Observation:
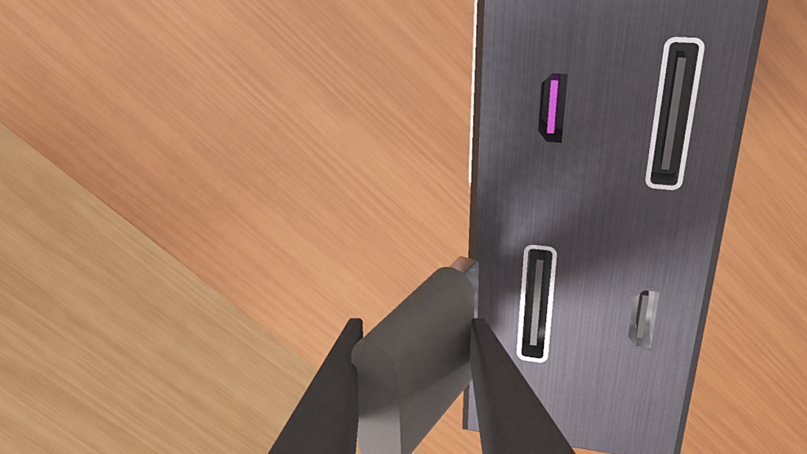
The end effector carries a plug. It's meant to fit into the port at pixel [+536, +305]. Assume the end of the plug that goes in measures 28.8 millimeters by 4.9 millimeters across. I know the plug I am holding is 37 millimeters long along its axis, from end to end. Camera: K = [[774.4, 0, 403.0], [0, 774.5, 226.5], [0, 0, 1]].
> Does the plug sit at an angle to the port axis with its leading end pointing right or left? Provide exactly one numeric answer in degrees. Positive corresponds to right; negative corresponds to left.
17
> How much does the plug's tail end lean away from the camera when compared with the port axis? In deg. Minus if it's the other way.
6
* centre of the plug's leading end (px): (468, 312)
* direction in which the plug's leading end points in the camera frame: [0.53, -0.42, 0.74]
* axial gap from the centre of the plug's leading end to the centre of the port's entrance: 8 mm
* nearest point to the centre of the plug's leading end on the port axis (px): (532, 323)
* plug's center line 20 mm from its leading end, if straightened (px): (451, 362)
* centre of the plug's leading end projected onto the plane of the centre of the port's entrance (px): (474, 295)
